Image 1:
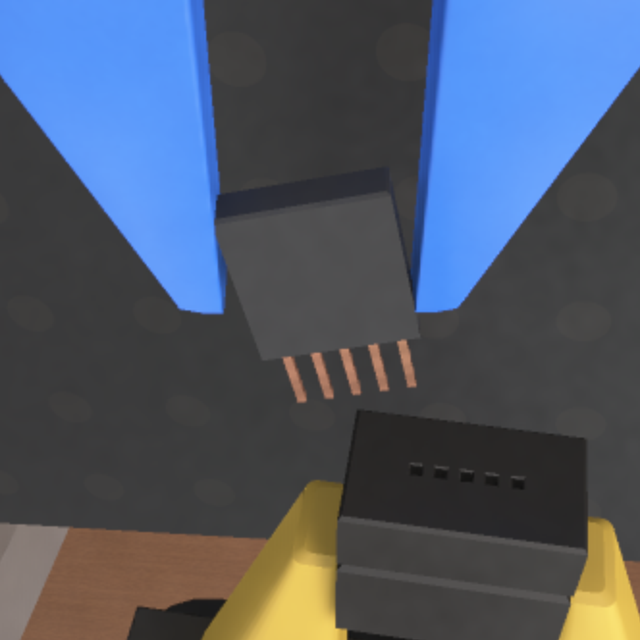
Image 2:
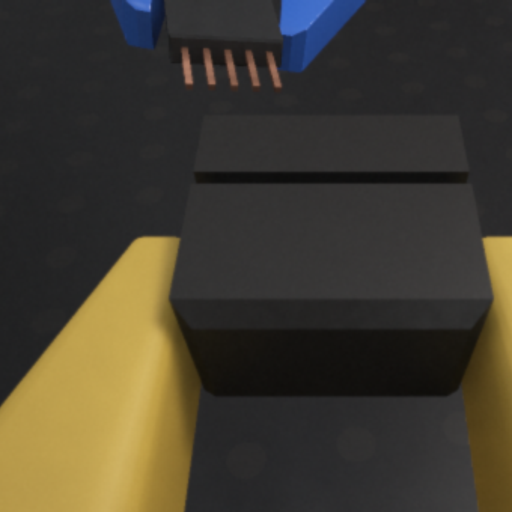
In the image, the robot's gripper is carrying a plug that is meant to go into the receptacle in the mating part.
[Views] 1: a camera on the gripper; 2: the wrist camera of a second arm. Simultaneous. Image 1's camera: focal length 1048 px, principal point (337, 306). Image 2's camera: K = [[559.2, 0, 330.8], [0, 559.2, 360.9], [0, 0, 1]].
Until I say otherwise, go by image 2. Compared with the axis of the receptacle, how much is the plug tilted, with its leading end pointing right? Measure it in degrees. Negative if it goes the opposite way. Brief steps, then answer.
Leading end at (234, 88)
10 mm back along its center line: (224, 40)
If it were straight, that would be at (241, 40)
The difference has a component of 16.9 px left
At about 8.18 px/mm, that's 16.9 / 8.18 = 2.1 mm
Its back end leans asin(2.1 / 10) = 12° that way, so its leading end points right
Final answer: +12
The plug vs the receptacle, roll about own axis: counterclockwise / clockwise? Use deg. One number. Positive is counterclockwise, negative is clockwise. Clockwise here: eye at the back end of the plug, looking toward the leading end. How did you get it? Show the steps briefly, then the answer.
Across its leading end, its midline runs from (185, 86) to (281, 89)
Matched to the receptacle, that would run from (187, 93) to (281, 82)
So it's rolled about 10° counterclockwise
Final answer: +10
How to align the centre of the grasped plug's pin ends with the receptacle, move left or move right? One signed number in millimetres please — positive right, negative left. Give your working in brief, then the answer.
Leading end at (234, 88), receptacle at (331, 172)
Gap along the axis ≈ 12.9 mm
Pushed straight in, it lands at (223, 161)
Its miss has a component of 108.7 px left
Scale that way ≈ 9.66 px/mm
Offset = 108.7 / 9.66 = 11.3 mm
Final answer: +11.3
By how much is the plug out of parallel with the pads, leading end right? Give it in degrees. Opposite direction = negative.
+12
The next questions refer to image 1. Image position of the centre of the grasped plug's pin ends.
(356, 391)
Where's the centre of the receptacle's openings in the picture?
(466, 476)
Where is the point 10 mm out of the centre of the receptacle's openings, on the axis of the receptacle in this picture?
(477, 414)
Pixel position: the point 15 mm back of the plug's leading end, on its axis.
(322, 273)
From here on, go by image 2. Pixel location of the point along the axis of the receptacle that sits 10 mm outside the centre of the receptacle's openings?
(331, 113)
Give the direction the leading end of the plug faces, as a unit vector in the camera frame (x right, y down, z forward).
[0.21, 0.84, -0.51]
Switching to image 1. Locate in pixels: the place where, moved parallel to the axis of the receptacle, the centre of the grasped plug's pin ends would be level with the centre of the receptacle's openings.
(353, 472)
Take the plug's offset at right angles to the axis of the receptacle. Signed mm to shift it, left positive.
-11.2 mm
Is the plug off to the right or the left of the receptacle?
It's off to the left.
